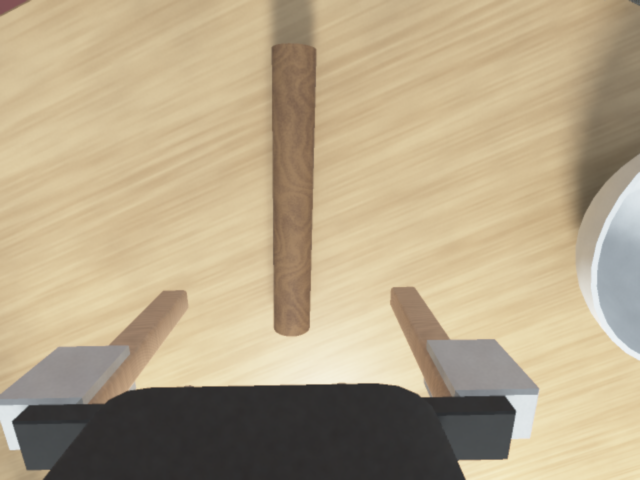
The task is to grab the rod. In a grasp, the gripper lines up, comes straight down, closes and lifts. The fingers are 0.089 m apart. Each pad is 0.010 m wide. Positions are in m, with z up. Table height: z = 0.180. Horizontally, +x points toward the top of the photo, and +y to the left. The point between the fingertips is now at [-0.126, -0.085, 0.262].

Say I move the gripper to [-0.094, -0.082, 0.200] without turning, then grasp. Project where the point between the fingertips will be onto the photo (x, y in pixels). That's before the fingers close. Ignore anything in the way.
[289, 202]

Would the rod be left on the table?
Yes.

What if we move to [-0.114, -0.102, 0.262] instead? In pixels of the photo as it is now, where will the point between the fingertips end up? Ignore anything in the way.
[327, 271]

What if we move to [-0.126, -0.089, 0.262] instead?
[298, 296]

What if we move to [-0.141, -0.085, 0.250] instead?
[292, 314]

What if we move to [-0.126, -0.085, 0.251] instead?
[291, 286]
